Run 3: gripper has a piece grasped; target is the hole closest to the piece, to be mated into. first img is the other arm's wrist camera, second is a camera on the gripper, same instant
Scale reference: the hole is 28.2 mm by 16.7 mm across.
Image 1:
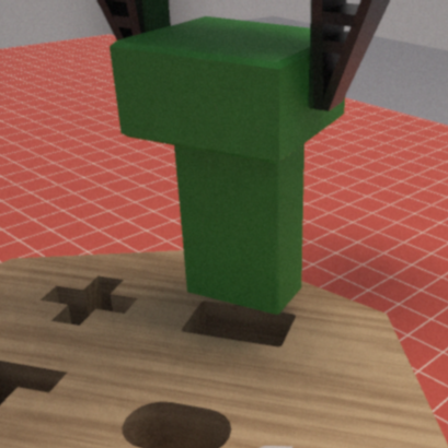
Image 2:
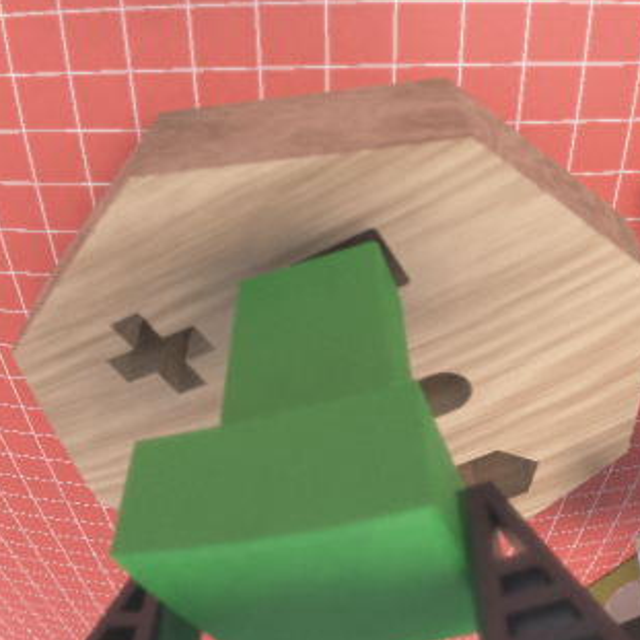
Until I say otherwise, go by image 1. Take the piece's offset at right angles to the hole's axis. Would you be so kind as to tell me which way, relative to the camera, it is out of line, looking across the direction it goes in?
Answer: Away from the camera
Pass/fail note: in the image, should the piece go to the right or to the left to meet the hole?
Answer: To the left
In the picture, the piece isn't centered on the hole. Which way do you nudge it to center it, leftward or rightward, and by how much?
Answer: Leftward, 1.7 mm
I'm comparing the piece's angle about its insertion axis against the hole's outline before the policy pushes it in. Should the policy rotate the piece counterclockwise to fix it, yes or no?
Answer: Yes.
